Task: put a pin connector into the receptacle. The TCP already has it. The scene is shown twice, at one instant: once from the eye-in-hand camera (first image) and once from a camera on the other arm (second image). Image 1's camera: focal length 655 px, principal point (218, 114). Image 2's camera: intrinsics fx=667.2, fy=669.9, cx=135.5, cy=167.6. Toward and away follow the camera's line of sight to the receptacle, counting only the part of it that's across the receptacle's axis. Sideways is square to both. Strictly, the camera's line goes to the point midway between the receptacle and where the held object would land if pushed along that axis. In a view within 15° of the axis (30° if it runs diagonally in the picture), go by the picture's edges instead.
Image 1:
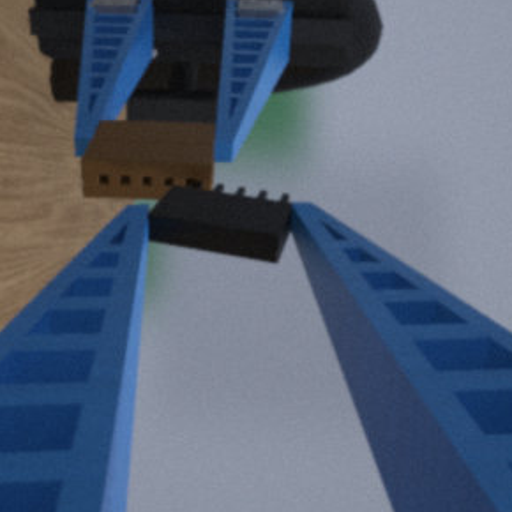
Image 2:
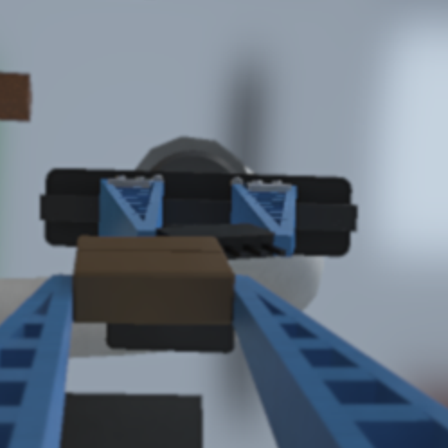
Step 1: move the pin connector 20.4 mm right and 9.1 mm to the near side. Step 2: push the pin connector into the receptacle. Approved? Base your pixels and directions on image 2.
Not yet. That move goes the wrong way. Swing the pin connector's tail end 15° right, pivoting on its leading end. Shift the pin connector 20.4 mm left and 9.1 mm to the near side. Then guide it straight in.
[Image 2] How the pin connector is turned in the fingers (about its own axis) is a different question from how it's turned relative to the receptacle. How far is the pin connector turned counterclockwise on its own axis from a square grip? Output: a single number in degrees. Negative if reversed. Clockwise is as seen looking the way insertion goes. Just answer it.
-2
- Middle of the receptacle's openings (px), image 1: (146, 181)
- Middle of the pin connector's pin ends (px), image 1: (242, 190)
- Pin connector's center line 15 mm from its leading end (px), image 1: (224, 217)
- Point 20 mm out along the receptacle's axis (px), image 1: (132, 228)
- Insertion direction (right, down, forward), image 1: [0.04, -0.39, 0.92]
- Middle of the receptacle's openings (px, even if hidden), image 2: (146, 258)
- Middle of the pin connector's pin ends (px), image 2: (243, 256)
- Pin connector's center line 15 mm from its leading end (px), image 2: (217, 243)
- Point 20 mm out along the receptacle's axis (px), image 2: (142, 233)
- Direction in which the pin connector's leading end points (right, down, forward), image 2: [0.28, 0.08, -0.96]
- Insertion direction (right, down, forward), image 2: [0.04, 0.19, -0.98]
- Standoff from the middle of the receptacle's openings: 3.1 mm
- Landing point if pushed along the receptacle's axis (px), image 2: (246, 260)
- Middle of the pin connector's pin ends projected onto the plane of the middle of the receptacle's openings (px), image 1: (242, 183)
